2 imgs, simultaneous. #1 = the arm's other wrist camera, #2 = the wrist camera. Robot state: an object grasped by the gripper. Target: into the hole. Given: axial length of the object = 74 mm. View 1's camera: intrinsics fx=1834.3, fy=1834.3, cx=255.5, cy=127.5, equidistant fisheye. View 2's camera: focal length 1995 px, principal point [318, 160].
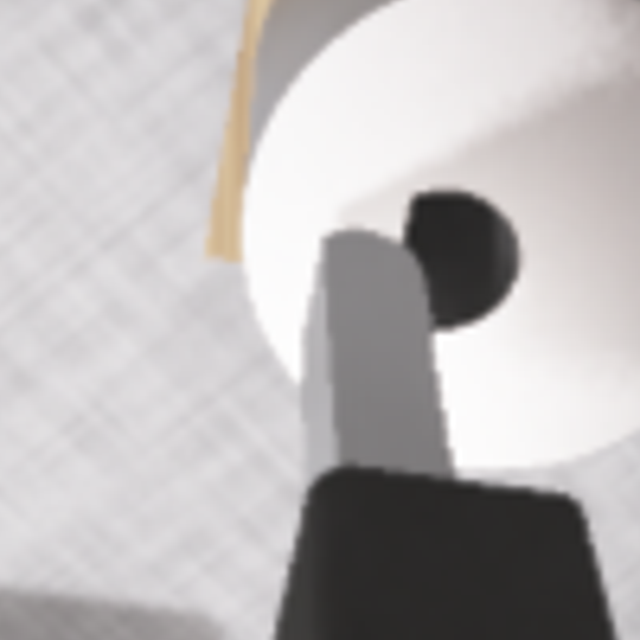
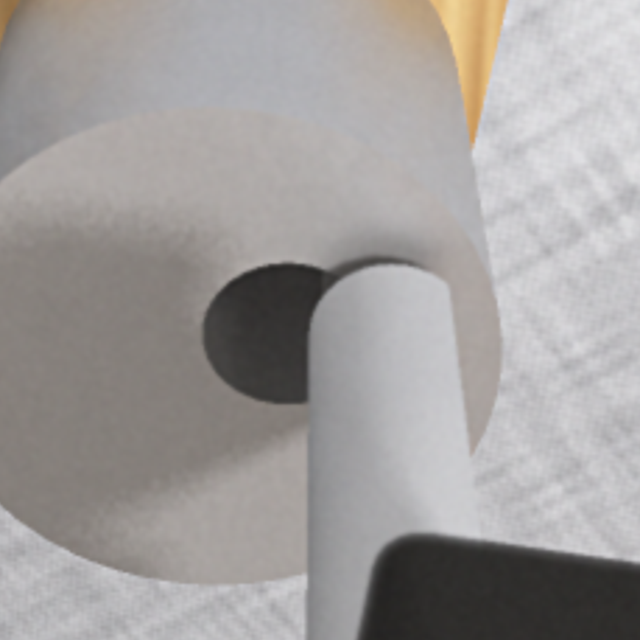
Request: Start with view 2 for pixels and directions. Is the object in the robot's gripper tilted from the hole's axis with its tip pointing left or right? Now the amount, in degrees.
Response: 1° right
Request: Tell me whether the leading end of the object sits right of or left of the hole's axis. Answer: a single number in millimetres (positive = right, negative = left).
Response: 6.9
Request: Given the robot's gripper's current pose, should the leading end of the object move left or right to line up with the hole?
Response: left
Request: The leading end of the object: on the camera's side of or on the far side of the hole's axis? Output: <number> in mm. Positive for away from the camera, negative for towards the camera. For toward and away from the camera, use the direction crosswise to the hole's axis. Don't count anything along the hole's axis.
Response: -1.2
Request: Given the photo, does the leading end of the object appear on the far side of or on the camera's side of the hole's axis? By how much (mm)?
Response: 1.2 mm to the camera's side
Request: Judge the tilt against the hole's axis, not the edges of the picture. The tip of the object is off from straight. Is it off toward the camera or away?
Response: away
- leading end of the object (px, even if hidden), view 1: [351, 290]
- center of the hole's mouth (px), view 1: [443, 261]
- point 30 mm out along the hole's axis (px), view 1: [483, 462]
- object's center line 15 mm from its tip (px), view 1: [361, 402]
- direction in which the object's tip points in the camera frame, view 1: [0.00, -0.41, 0.91]
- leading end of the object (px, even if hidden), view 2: [389, 332]
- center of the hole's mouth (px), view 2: [287, 335]
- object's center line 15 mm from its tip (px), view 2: [398, 456]
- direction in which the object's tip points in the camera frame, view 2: [0.00, -0.41, 0.91]
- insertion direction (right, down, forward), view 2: [-0.02, -0.49, 0.87]
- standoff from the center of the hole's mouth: 1.9 mm
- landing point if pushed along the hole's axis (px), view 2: [388, 316]
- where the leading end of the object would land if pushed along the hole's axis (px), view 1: [350, 279]
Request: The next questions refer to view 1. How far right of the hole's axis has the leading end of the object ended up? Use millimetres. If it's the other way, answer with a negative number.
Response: -6.9
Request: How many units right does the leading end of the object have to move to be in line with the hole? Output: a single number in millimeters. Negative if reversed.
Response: 6.9
